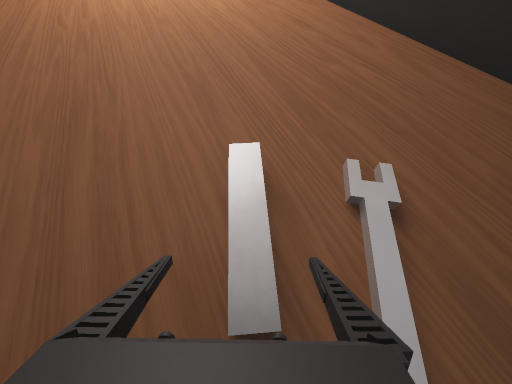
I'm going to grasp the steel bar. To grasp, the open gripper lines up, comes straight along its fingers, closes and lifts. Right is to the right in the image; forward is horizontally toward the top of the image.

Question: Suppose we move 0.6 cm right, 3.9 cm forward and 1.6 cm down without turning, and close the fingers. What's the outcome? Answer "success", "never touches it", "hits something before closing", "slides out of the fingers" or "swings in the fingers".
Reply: success

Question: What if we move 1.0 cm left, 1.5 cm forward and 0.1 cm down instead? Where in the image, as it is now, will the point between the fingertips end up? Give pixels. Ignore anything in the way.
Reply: [226, 238]

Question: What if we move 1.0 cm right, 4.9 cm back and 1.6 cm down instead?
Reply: [256, 357]

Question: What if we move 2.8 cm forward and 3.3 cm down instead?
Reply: [244, 236]

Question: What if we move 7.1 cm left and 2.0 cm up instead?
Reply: [108, 250]

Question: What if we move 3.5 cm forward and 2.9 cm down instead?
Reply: [244, 227]

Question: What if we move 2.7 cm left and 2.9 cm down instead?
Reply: [207, 270]

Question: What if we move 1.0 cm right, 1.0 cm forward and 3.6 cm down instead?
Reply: [256, 260]
